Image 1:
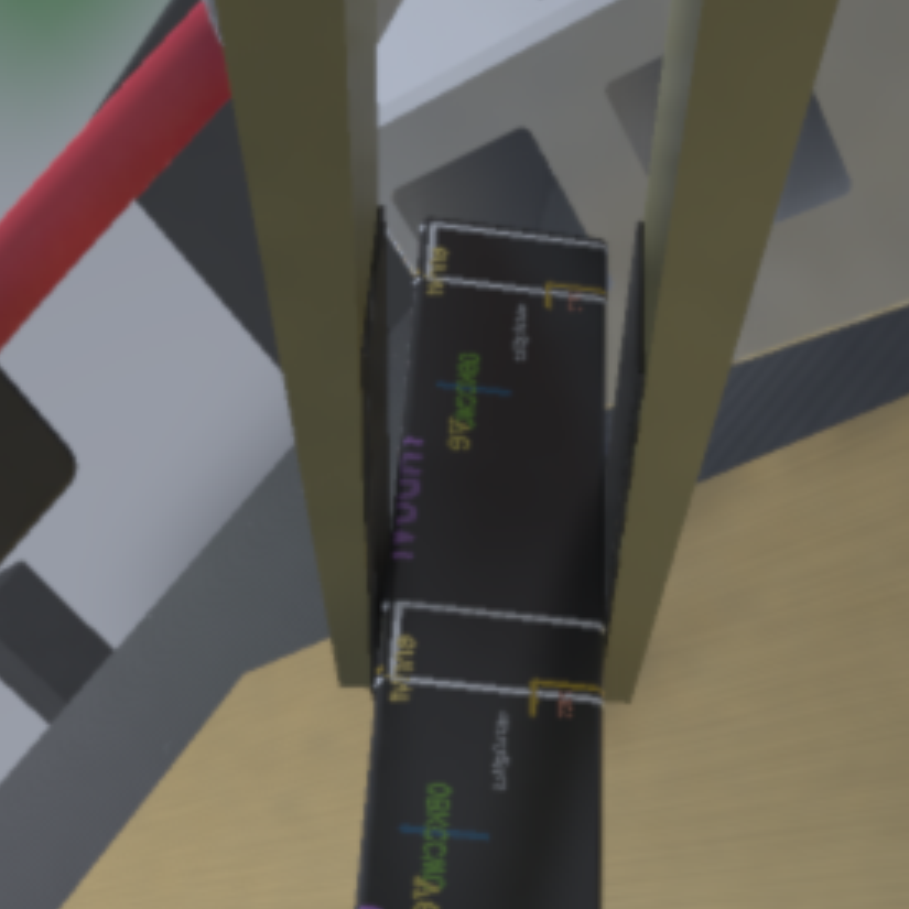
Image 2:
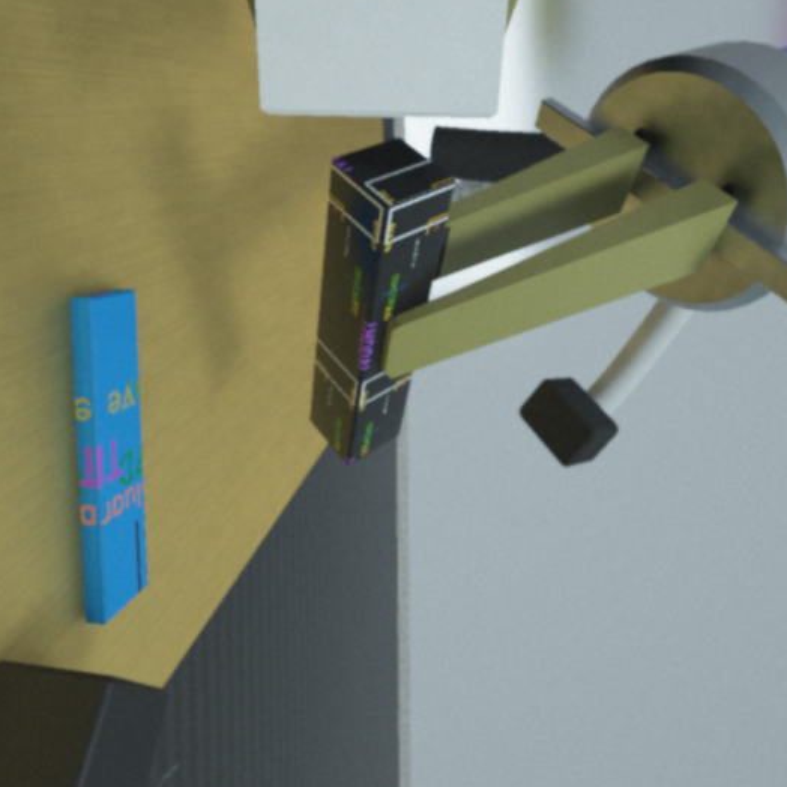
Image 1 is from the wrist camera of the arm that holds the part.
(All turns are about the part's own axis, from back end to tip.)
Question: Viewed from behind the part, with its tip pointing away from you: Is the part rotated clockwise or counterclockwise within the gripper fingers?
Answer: Clockwise
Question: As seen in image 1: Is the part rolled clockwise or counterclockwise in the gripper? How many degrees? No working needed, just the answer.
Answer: 4 degrees clockwise
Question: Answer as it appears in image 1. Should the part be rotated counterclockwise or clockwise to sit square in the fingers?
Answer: Counterclockwise
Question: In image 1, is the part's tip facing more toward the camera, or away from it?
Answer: Away
